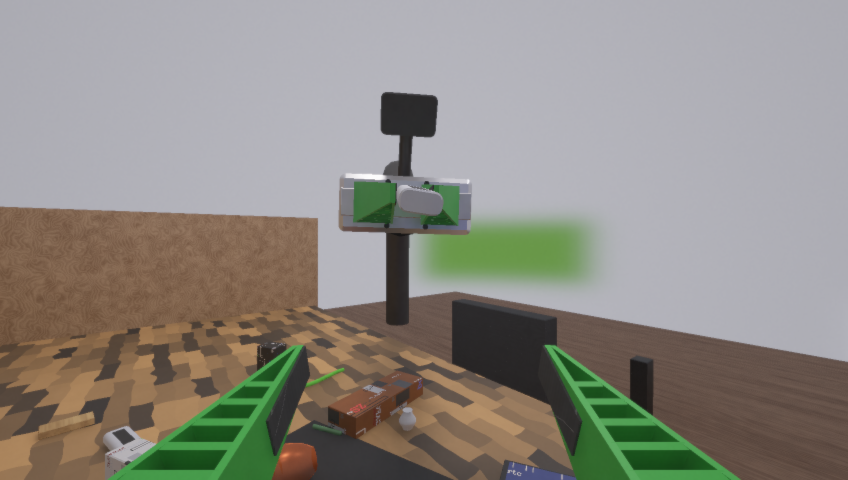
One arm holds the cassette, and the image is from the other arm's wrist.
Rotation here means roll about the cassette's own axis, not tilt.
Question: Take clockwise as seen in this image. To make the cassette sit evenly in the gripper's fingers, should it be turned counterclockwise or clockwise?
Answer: Counterclockwise
